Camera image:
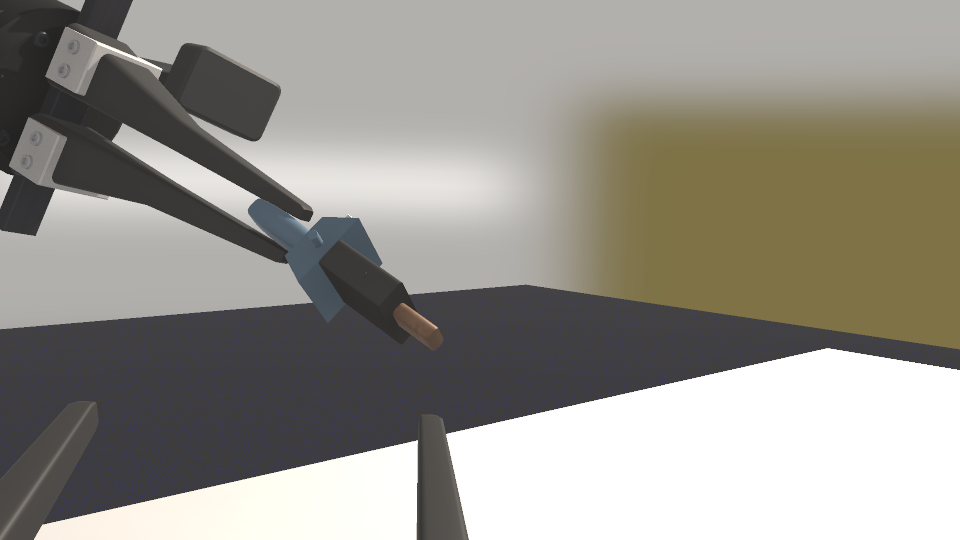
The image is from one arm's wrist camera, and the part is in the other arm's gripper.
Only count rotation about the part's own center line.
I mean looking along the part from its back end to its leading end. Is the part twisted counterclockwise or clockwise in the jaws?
Counterclockwise

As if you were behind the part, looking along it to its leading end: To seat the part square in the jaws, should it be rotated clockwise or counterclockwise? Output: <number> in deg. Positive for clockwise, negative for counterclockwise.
27

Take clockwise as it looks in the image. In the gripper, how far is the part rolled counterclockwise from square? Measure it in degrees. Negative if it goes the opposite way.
-27
